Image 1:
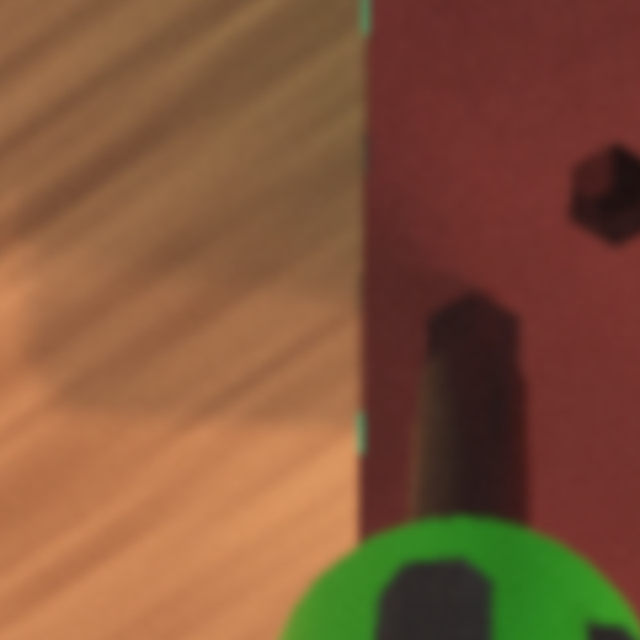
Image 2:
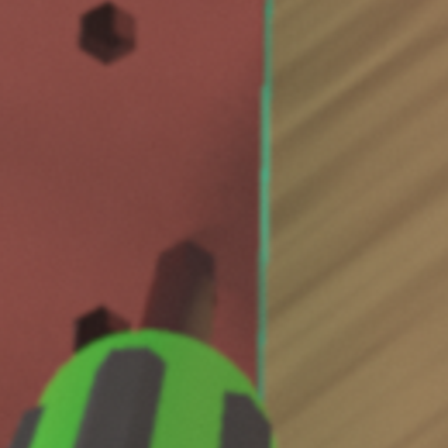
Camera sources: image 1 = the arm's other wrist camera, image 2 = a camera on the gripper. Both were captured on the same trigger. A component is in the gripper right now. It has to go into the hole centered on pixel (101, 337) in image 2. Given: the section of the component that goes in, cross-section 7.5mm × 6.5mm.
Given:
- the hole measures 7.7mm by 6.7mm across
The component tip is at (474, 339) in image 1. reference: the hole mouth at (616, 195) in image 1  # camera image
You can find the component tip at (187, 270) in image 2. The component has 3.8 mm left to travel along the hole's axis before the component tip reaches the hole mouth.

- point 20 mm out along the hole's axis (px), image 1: (616, 277)
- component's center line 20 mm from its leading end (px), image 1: (470, 455)
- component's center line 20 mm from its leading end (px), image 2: (176, 328)
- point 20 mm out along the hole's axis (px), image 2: (88, 411)
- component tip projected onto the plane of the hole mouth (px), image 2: (187, 259)
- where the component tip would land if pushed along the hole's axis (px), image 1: (476, 322)

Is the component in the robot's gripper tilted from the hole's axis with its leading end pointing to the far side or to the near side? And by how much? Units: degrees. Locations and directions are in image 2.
3° to the far side

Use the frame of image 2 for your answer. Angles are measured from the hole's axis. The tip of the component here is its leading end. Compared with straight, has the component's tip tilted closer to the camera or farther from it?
Farther from the camera.

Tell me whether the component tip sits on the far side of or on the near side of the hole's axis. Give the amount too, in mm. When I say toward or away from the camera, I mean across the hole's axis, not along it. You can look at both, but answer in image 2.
10 mm to the near side

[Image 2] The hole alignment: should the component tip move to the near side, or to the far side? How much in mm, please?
10 mm to the far side

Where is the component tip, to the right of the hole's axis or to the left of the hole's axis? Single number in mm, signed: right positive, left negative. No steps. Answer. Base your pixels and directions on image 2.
9

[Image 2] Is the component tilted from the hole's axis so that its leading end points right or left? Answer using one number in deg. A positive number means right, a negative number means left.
2

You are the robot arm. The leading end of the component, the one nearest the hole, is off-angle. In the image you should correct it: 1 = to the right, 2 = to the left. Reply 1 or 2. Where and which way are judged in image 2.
2

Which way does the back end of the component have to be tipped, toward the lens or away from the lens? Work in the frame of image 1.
Toward the lens

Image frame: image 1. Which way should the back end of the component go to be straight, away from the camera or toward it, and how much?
Toward the camera, 3 degrees.
